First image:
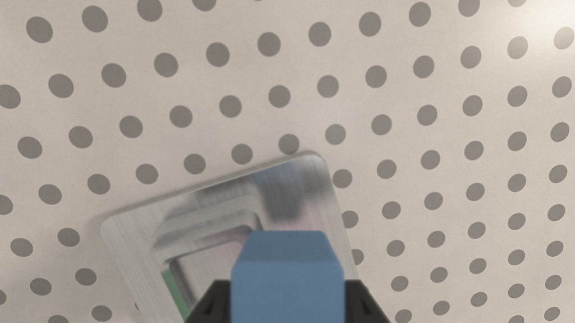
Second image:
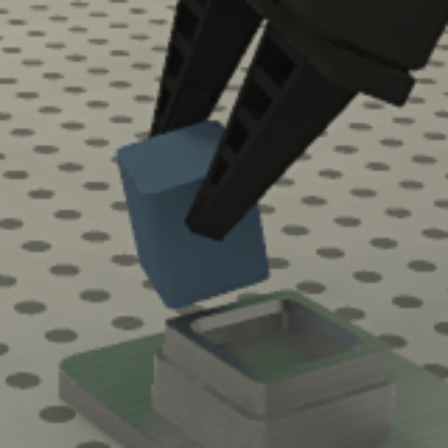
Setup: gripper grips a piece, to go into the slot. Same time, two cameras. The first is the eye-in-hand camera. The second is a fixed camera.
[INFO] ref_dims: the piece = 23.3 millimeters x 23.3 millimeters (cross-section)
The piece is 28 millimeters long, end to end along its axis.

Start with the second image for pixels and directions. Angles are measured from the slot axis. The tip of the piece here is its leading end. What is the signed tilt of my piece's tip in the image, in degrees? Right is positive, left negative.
11°
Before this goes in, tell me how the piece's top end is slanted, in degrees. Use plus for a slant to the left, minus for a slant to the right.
+11°
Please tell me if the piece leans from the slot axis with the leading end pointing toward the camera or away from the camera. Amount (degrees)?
Away, 9 degrees
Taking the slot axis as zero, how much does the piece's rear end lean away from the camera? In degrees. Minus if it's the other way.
-9
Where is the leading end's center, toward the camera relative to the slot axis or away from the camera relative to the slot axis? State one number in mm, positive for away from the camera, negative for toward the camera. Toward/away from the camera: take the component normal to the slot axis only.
17.8
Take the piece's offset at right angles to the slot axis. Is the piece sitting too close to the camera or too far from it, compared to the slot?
Too far
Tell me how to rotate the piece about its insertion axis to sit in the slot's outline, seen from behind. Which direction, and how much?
Counterclockwise, 17 degrees
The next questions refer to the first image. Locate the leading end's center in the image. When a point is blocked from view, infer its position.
(287, 269)
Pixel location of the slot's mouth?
(215, 286)
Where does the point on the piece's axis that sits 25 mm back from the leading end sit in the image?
(287, 312)
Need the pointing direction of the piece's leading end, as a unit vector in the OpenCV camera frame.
[0.00, -0.01, 1.00]
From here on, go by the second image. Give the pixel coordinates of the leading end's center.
(204, 270)
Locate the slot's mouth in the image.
(276, 333)
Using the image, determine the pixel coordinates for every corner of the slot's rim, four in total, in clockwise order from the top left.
(195, 324), (286, 301), (358, 342), (265, 369)
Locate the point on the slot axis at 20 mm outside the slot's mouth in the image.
(283, 242)
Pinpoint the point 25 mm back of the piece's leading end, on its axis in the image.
(184, 167)
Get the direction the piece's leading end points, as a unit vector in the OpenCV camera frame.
[0.15, 0.80, 0.58]
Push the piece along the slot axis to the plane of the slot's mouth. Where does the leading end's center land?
(202, 294)
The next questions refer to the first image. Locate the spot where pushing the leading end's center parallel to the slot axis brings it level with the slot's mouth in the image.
(286, 258)
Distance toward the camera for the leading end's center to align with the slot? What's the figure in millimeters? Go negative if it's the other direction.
-10.3
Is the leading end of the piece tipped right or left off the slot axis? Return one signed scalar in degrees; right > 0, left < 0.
6
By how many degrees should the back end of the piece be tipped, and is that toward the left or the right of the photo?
6°, toward the right.
